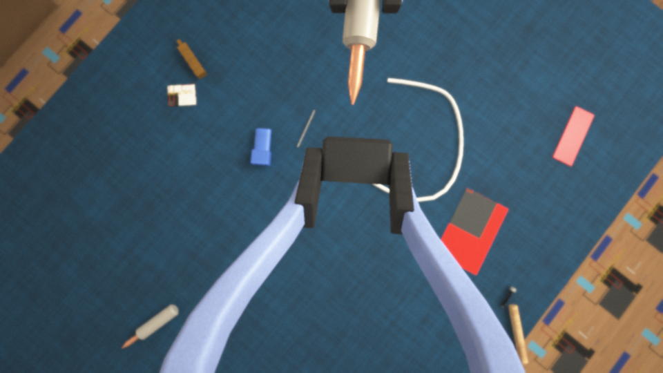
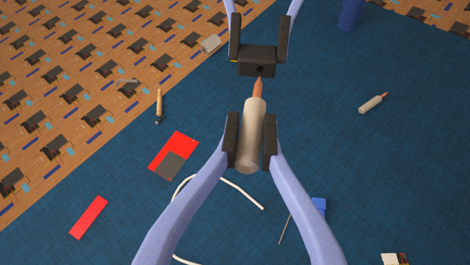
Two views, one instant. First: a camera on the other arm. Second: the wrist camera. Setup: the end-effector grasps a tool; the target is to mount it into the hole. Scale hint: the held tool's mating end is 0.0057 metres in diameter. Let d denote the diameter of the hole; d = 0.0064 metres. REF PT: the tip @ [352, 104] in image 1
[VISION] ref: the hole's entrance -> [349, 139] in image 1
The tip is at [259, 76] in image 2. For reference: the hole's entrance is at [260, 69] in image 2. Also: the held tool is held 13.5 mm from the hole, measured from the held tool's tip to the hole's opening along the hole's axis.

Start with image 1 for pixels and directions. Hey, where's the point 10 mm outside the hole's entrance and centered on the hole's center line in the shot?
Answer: [351, 115]

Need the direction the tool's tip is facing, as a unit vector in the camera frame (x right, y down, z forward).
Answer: [-0.11, 0.99, 0.02]

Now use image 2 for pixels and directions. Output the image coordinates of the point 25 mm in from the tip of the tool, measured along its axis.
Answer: [255, 103]

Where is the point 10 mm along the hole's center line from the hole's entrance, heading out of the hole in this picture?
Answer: [259, 78]

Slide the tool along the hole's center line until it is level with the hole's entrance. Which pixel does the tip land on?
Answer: [260, 63]

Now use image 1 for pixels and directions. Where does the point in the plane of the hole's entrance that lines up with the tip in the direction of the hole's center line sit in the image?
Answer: [350, 137]

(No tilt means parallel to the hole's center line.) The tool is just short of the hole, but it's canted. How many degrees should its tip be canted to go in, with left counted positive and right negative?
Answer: -3°

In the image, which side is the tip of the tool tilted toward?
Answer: Left

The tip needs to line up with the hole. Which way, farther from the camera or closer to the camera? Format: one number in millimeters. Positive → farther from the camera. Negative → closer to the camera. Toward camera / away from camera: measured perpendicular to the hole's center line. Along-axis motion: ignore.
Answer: 5.6

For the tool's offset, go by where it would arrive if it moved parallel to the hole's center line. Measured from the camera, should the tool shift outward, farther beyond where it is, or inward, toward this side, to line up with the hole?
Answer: Outward
